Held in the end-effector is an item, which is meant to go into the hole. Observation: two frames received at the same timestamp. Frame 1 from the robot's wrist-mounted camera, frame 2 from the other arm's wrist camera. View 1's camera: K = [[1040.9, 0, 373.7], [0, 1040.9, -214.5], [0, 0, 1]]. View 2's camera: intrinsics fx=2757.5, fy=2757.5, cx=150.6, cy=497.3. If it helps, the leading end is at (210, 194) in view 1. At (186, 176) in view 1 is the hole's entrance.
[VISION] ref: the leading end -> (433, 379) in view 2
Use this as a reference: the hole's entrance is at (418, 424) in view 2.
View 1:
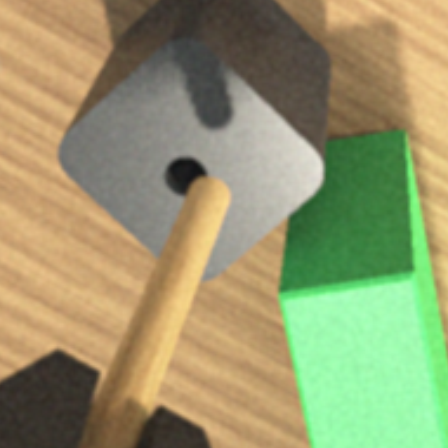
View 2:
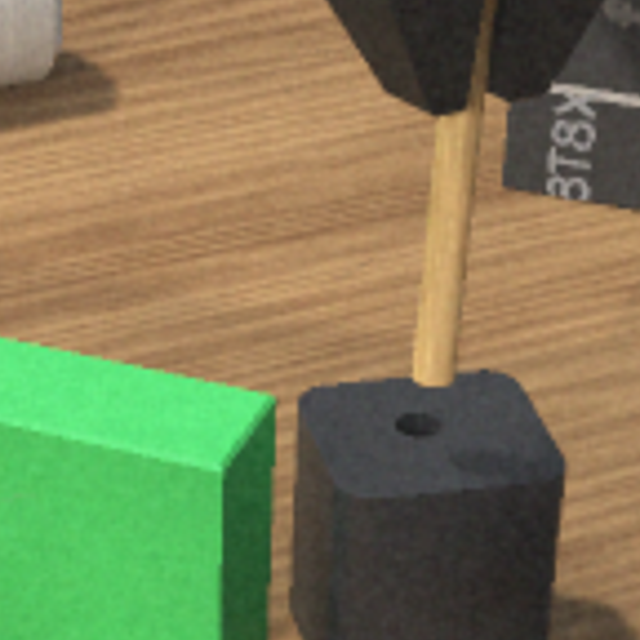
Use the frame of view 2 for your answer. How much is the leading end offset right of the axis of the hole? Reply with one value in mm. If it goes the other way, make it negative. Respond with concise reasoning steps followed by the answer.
Leading end at (433, 379), hole at (418, 424)
Gap along the axis ≈ 8.9 mm
Pushed straight in, it lands at (427, 451)
Its miss has a component of 11.1 px right
Scale that way ≈ 9.37 px/mm
Offset = 11.1 / 9.37 = 1.2 mm
=> 1.2
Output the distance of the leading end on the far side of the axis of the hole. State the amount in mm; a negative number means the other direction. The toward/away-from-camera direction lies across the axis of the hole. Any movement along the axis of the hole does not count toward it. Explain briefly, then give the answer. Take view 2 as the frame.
View 2: leading end at (433, 379), hole at (418, 424)
View 1: leading end at (210, 194), hole at (186, 176)
Let g be the gap along the axis, d the offset away from view 2's camera, and s the offset to the right in view 2
s ≈ 1.2 mm
In view 2 it looks 4.9 mm out along the axis: 0.85 g + 0.52 d = 4.9
In view 1 it looks 3.0 mm across the axis (right is positive): -0.73 d - 0.68 s = 3.0
Solving: g = 9.0 mm, d = -5.2 mm
=> -5.2
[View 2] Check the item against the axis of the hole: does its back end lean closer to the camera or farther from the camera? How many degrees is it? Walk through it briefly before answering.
Leading end at (433, 379)
20 mm back along its center line: (451, 201)
If it were straight, that would be at (445, 208)
The difference has a component of 7.9 px farther from the camera
At about 4.52 px/mm, that's 7.9 / 4.52 = 1.7 mm
Its back end leans asin(1.7 / 20) = 5° that way, so its leading end points closer to the camera
=> Farther, 5°
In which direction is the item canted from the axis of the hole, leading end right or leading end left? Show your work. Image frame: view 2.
Leading end at (433, 379)
20 mm back along its center line: (451, 201)
If it were straight, that would be at (445, 208)
The difference has a component of 5.4 px right
At about 9.96 px/mm, that's 5.4 / 9.96 = 0.5 mm
Its back end leans asin(0.5 / 20) = 1° that way, so its leading end points left
=> Left
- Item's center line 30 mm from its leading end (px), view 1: (119, 411)
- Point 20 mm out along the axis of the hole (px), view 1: (150, 289)
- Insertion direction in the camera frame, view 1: [0.00, -0.18, 0.98]
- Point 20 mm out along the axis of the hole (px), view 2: (430, 261)
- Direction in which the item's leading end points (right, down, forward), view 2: [-0.04, 0.88, 0.48]
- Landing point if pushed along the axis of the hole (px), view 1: (221, 150)
